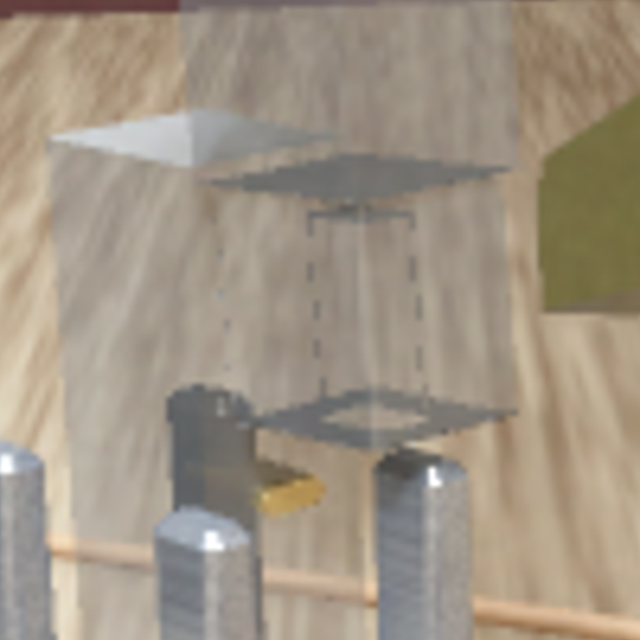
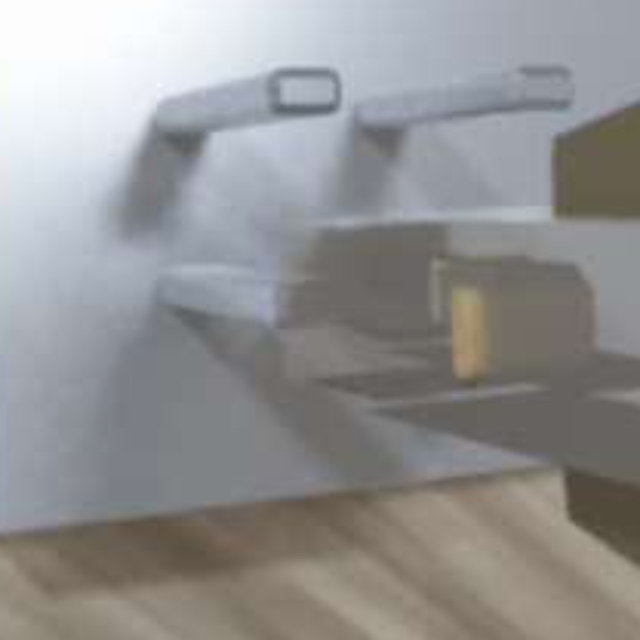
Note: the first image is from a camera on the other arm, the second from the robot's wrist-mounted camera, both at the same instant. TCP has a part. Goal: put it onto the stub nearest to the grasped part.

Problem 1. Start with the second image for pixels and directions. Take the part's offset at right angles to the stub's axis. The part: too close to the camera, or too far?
Too far
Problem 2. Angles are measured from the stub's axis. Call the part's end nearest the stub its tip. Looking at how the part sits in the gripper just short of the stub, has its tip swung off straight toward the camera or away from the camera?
Its tip has swung 3.4° toward the camera.
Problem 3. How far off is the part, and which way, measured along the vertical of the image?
1.9 mm toward the top
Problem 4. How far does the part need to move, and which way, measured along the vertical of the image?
1.9 mm toward the bottom
